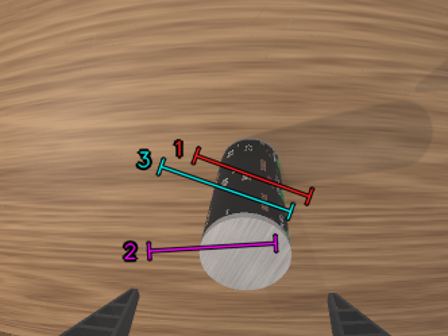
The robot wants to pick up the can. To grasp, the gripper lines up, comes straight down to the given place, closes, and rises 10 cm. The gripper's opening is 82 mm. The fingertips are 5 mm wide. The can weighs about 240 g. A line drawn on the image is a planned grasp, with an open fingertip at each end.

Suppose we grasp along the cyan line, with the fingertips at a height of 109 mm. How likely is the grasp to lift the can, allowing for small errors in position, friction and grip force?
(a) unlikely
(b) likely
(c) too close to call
a
